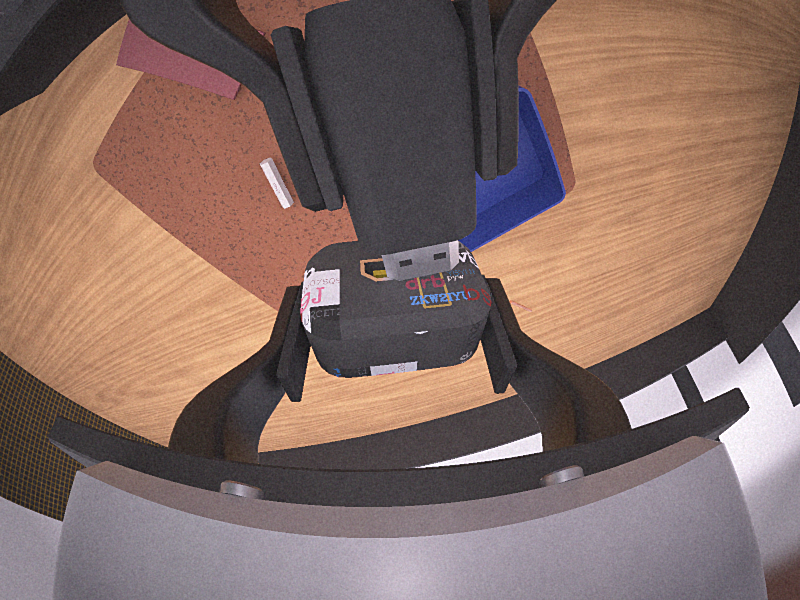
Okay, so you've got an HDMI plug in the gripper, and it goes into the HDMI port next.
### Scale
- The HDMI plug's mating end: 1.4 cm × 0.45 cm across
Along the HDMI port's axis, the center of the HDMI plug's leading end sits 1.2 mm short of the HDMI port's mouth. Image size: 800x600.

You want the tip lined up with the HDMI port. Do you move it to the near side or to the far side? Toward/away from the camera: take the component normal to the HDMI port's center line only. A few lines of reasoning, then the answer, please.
Tip at (423, 268), HDMI port at (401, 267)
Gap along the axis ≈ 1.2 mm
Pushed straight in, it lands at (422, 273)
Its miss has a component of 5.0 px to the near side
Scale that way ≈ 3.43 px/mm
Offset = 5.0 / 3.43 = 1.5 mm
So: far side

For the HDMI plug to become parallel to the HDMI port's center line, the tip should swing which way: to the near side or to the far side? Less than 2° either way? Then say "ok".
ok

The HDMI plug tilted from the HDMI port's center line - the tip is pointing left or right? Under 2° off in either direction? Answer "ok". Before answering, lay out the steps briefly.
Tip at (423, 268)
30 mm back along its center line: (397, 112)
If it were straight, that would be at (431, 109)
The difference has a component of 34.0 px left
At about 7.32 px/mm, that's 34.0 / 7.32 = 4.6 mm
Its rear end leans asin(4.6 / 30) = 9° that way, so its tip points right
So: right
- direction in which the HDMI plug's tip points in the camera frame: [0.16, 0.65, 0.74]
